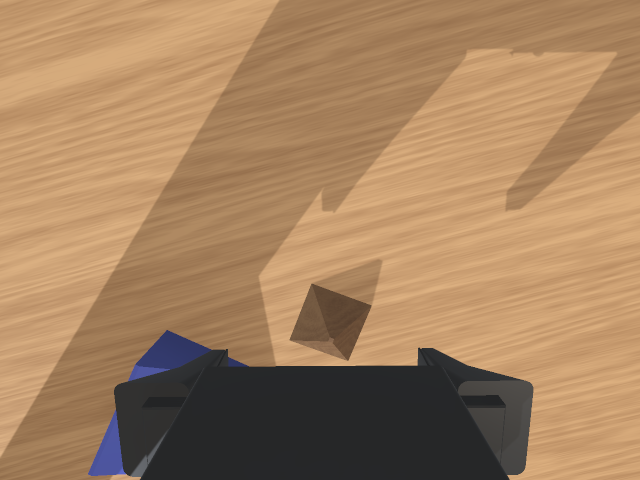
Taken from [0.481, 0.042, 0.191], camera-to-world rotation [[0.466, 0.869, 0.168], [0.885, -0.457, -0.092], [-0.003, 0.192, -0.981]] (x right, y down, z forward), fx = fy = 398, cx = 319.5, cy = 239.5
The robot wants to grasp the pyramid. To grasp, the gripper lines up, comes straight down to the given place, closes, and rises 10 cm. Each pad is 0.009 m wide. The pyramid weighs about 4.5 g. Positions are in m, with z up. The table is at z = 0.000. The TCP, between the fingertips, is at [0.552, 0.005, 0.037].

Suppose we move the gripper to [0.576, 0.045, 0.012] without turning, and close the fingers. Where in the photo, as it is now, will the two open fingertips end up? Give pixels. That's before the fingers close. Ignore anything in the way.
[336, 339] and [501, 338]

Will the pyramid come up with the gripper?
No.

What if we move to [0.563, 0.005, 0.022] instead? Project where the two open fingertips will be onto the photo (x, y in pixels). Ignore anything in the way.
[247, 361] and [419, 360]

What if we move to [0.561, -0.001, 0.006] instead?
[240, 349] and [398, 348]

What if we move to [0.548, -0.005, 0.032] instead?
[205, 355] and [388, 353]

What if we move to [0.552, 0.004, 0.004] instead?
[241, 327] and [399, 326]

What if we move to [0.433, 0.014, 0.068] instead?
[24, 61] and [296, 58]

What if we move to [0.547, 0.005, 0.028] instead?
[227, 338] and [407, 337]

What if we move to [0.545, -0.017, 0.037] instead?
[174, 366] and [362, 365]

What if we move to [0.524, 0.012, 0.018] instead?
[219, 281] and [393, 279]
